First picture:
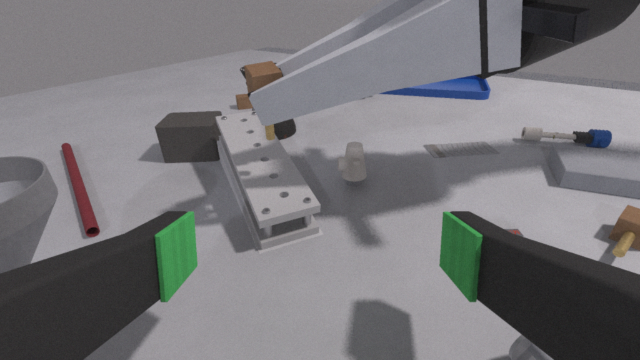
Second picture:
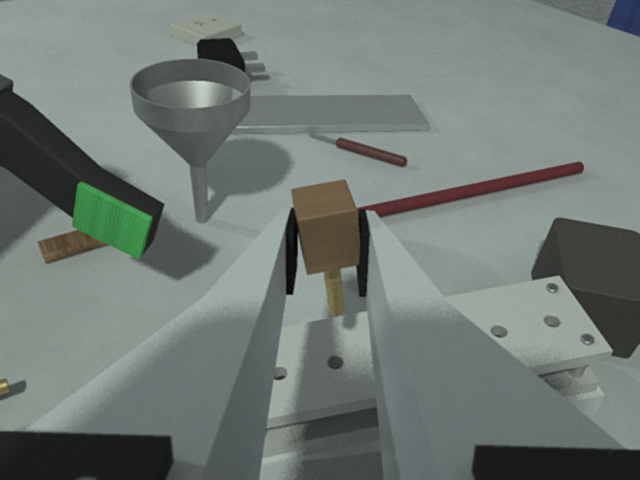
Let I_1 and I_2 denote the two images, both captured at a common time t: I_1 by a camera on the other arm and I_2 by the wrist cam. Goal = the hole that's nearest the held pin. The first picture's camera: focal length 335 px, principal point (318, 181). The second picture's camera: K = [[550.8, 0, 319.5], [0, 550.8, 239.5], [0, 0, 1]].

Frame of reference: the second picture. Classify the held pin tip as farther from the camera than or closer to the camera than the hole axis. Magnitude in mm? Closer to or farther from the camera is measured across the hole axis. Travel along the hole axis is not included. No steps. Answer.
0.2 mm farther
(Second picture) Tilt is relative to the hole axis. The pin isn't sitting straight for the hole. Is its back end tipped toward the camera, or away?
Away
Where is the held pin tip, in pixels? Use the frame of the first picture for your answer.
(270, 138)
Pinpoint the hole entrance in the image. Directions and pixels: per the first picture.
(273, 175)
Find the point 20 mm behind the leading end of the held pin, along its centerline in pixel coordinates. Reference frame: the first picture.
(266, 105)
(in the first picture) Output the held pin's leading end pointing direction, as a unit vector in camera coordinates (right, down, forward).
[0.01, 0.76, 0.65]
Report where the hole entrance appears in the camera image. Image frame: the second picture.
(335, 361)
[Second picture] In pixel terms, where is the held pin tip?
(337, 309)
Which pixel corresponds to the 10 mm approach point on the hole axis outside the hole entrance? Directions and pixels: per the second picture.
(333, 342)
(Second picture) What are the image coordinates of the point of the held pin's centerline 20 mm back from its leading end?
(330, 258)
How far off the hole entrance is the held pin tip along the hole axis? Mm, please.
24.8 mm
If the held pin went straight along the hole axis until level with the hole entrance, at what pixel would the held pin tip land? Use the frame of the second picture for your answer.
(341, 360)
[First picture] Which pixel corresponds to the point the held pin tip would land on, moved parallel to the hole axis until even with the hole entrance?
(272, 173)
